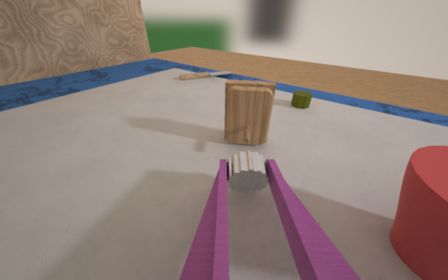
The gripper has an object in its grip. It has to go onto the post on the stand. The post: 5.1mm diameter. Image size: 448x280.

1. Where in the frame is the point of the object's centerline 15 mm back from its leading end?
[248, 182]

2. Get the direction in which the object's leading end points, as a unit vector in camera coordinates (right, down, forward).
[0.00, -0.71, 0.70]

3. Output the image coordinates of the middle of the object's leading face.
[246, 163]

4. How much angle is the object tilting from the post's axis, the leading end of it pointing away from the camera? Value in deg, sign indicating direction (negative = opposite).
-11.2

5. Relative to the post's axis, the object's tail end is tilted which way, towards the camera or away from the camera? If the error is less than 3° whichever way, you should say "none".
away

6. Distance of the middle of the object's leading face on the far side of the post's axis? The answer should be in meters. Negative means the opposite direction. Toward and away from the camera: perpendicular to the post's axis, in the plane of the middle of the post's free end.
-0.002

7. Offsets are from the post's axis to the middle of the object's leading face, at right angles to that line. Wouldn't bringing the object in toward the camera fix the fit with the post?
No

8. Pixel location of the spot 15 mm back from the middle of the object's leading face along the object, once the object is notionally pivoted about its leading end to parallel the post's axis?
[245, 179]

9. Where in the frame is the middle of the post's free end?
[246, 140]

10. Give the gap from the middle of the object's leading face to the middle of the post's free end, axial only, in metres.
0.033 m

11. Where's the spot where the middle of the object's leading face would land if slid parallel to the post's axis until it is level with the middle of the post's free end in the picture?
[246, 138]

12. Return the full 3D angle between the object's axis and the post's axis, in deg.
12.7°
